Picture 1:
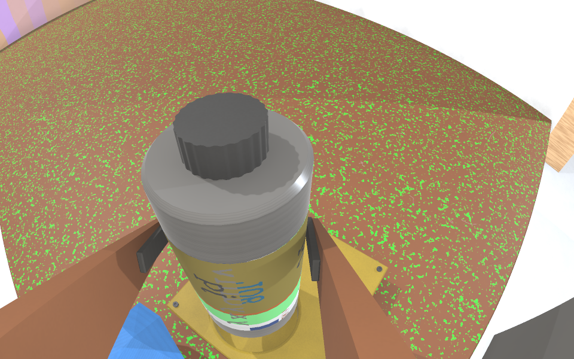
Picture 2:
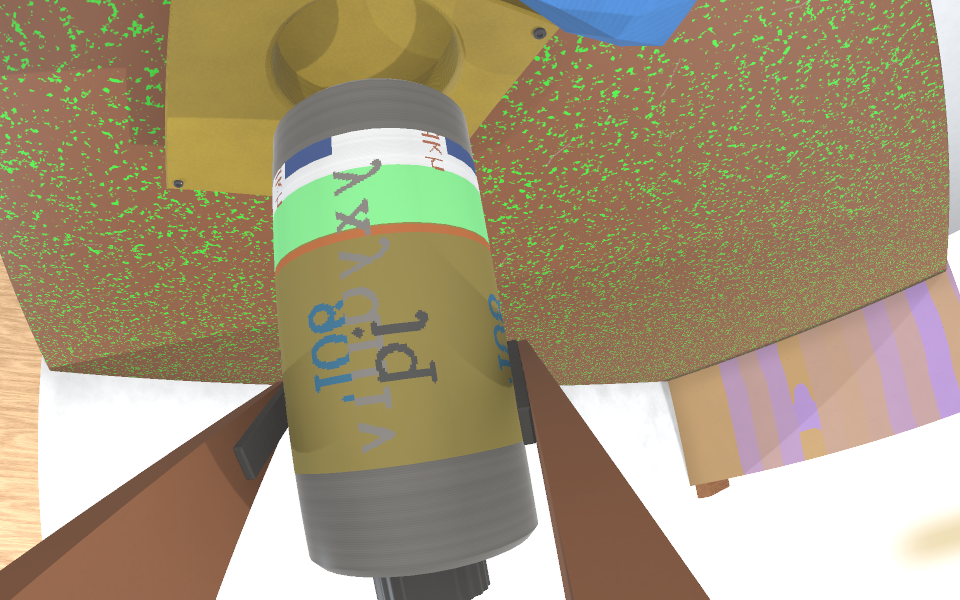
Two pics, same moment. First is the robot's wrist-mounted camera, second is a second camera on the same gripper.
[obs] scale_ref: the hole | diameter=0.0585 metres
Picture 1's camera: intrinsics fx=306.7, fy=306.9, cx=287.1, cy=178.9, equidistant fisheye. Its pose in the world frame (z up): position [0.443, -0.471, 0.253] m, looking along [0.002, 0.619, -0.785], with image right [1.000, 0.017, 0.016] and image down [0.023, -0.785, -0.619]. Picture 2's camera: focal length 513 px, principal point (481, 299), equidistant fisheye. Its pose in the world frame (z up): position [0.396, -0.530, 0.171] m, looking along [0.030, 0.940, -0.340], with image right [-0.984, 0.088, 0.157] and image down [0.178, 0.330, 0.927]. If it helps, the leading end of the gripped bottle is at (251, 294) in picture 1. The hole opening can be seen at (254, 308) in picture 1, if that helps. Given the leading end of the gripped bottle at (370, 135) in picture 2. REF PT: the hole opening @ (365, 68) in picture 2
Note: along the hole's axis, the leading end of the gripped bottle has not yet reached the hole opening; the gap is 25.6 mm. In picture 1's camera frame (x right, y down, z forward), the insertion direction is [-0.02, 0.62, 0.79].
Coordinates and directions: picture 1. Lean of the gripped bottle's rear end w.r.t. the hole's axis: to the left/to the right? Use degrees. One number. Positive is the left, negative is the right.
-2
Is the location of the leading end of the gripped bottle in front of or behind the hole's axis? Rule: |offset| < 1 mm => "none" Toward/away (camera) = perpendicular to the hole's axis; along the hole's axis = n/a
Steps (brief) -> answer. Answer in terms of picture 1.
Picture 1: leading end at (251, 294), hole at (254, 308)
Picture 2: leading end at (370, 135), hole at (365, 68)
Let g be the gap along the axis, d the offset away from picture 1's camera, and s the offset to the right in picture 1
s ≈ 1.1 mm
In picture 1 it looks 8.9 mm out along the axis: 0.26 g + 0.97 d - 0.01 s = 8.9
In picture 2 it looks 19.3 mm out along the axis: 0.68 g + 0.6 d + 0.42 s = 19.3
Solving: g = 25.7 mm, d = 2.3 mm
So: Behind
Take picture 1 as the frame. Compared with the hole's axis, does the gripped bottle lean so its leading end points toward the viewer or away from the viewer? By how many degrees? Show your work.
If it were straight, the gripped bottle would be seen about 18° from end-on
It's seen about 24° from end-on
Its rear end leans 24 - 18 = 6° away from the viewer, so its leading end points toward the viewer
So: 6 degrees toward
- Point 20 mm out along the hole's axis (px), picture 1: (251, 301)
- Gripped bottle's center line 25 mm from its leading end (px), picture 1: (247, 275)
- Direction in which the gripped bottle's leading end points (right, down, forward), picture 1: [-0.02, 0.70, 0.71]
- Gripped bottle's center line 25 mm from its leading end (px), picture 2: (377, 213)
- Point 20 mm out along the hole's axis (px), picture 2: (367, 115)
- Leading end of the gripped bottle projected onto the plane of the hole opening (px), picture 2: (367, 74)
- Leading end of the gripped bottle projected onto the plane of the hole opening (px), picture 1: (254, 305)
